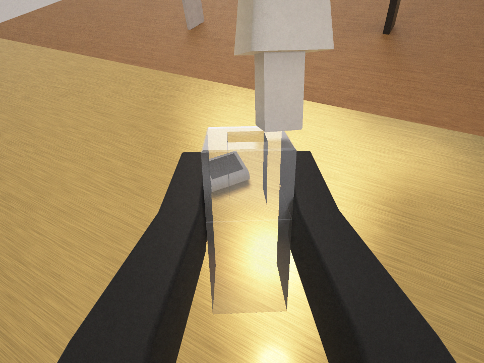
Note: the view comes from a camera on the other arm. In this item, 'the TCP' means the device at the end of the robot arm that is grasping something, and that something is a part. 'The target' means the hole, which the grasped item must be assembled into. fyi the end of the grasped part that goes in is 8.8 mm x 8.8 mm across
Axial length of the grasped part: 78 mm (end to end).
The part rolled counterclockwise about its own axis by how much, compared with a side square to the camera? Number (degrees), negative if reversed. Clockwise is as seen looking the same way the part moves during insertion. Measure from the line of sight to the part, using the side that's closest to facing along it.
17
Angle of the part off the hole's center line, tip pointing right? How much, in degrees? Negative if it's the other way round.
1
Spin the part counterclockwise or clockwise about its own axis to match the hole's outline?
Clockwise
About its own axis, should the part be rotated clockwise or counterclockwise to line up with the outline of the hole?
Clockwise
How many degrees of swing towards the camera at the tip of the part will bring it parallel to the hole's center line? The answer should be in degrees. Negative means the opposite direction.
-4
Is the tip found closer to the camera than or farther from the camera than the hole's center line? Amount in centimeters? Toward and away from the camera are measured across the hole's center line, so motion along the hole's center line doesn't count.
Closer, 0.05 cm
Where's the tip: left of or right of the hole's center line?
Right
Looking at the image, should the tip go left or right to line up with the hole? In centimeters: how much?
Left, 0.74 cm
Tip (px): [277, 127]
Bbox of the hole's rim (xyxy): [227, 130, 267, 142]
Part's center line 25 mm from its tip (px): [278, 7]
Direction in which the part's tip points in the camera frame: [0.03, 0.94, 0.35]
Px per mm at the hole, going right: 4.1
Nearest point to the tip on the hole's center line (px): [246, 127]
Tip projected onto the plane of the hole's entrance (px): [277, 137]
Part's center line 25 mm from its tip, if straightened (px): [281, 6]
